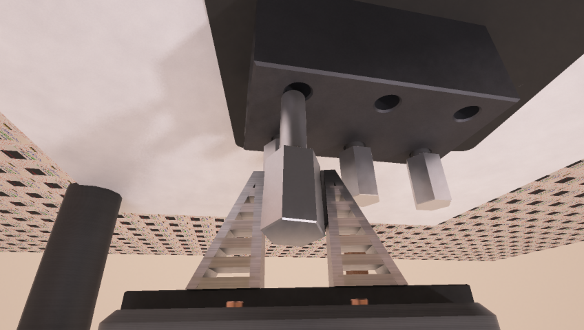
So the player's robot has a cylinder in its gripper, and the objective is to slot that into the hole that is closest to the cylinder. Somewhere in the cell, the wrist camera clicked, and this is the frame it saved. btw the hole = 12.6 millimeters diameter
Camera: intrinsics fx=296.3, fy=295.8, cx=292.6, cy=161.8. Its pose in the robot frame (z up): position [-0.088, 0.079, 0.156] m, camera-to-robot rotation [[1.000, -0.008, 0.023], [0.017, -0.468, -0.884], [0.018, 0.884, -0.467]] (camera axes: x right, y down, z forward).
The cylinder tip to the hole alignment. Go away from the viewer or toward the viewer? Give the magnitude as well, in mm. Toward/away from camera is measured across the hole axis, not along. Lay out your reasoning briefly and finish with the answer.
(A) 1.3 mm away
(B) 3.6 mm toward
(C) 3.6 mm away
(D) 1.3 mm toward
Tip at [293, 99], hole at [298, 92]
Gap along the axis ≈ 1.4 mm
Pushed straight in, it lands at [293, 97]
Its miss has a component of 4.9 px away from the viewer
Scale that way ≈ 1.35 px/mm
Offset = 4.9 / 1.35 = 3.6 mm
So: B
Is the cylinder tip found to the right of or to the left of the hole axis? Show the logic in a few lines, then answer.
Tip at [293, 99], hole at [298, 92]
Gap along the axis ≈ 1.4 mm
Pushed straight in, it lands at [293, 97]
Its miss has a component of 5.1 px to the left
Scale that way ≈ 2.02 px/mm
Offset = 5.1 / 2.02 = 2.5 mm
So: Left
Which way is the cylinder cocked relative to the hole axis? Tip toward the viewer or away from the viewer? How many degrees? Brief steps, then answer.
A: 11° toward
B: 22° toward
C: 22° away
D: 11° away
If it were straight, the cylinder would be seen about 50° from end-on
It's seen about 39° from end-on
Its back end leans 50 - 39 = 11° toward the viewer, so its tip points away from the viewer
So: D
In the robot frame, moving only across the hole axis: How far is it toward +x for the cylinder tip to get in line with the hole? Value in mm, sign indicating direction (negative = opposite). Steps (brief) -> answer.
Move to the right ≈ 2.5 mm, along [1.00, 0.04, 0.00]
Move away from the viewer ≈ -3.6 mm, along [0.04, -1.00, 0.00]
x: 2.5 × 1.0 + -3.6 × 0.04 = 2.4 mm
So: 2.4
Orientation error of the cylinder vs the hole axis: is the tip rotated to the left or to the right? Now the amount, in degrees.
Right, 1°
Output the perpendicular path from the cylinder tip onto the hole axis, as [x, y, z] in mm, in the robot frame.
[2.4, 3.7, 0.0]
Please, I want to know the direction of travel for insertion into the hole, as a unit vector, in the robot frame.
[0.00, 0.00, -1.00]
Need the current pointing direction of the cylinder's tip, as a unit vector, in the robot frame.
[0.02, -0.20, -0.98]
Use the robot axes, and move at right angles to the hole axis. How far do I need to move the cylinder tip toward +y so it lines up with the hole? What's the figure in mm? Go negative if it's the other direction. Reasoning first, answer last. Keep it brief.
Move to the right ≈ 2.5 mm, along [1.00, 0.04, 0.00]
Move away from the viewer ≈ -3.6 mm, along [0.04, -1.00, 0.00]
y: 2.5 × 0.04 + -3.6 × -1.0 = 3.7 mm
So: 3.7
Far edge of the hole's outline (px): [298, 101]
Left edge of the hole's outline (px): [285, 93]
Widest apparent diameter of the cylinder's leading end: 24 px
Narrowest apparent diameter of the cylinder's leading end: 19 px
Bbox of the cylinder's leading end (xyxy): [281, 90, 305, 109]
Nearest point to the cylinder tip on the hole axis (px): [298, 94]
